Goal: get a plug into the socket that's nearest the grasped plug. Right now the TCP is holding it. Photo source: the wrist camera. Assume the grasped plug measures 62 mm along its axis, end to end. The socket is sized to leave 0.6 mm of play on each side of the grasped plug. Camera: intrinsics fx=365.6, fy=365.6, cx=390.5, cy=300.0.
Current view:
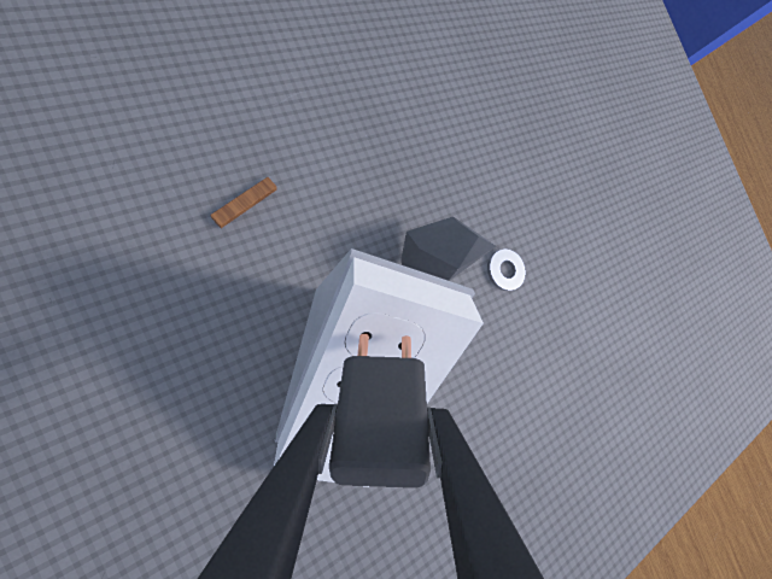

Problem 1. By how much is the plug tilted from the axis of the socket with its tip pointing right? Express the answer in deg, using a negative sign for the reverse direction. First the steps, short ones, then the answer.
Tip at (385, 337)
50 mm back along its center line: (380, 443)
If it were straight, that would be at (396, 433)
The difference has a component of 16.7 px left
At about 2.9 px/mm, that's 16.7 / 2.9 = 5.8 mm
Its back end leans asin(5.8 / 50) = 7° that way, so its tip points right
Answer: +7
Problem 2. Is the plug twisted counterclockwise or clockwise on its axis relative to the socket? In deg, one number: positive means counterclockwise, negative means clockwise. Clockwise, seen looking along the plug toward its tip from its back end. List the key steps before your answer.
Across its tip, its midline runs from (359, 336) to (410, 338)
Matched to the socket, that would run from (361, 329) to (408, 344)
So it's rolled about 21° counterclockwise
Answer: +21
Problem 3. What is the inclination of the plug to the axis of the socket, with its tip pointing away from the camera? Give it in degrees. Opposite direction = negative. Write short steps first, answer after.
If it were straight, the plug would be seen about 41° from end-on
It's seen about 48° from end-on
Its back end leans 48 - 41 = 7° away from the camera, so its tip points towards the camera
Answer: -7
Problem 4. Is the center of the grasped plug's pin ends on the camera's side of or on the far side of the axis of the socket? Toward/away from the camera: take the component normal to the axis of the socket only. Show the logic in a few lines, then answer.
Tip at (385, 337), socket at (385, 341)
Gap along the axis ≈ 3.1 mm
Pushed straight in, it lands at (384, 332)
Its miss has a component of 8.4 px towards the camera
Scale that way ≈ 1.64 px/mm
Offset = 8.4 / 1.64 = 5.1 mm
Answer: camera's side
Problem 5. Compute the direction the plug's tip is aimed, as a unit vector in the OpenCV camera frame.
[0.02, -0.68, 0.74]
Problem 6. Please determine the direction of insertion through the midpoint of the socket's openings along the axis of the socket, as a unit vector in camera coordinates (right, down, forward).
[-0.09, -0.57, 0.81]
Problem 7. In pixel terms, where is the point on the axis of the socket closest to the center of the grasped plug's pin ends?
(385, 345)
